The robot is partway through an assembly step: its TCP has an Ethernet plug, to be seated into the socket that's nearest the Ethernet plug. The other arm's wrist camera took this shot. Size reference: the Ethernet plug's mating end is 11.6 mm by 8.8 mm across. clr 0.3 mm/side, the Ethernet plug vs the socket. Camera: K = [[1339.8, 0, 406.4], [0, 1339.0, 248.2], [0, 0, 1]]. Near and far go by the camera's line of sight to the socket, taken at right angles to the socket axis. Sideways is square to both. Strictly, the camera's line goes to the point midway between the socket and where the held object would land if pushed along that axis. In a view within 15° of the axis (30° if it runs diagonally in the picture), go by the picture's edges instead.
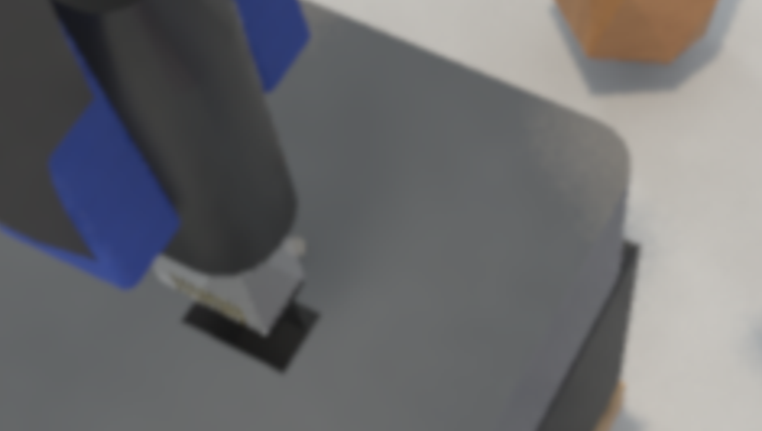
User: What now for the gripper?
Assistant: It's lined up and straight, so push it straight in.
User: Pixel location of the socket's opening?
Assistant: [251, 317]
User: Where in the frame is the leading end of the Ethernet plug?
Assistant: [232, 279]
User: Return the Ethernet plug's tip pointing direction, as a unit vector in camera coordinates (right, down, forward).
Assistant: [0.09, 0.45, 0.89]
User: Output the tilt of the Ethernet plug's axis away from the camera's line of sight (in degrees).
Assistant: 29°
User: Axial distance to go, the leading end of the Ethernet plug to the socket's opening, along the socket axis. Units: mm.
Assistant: 9.2 mm
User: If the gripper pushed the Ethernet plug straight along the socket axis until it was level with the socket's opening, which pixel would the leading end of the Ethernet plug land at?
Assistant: [251, 319]
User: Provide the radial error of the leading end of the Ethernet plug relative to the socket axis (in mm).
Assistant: 0.2 mm
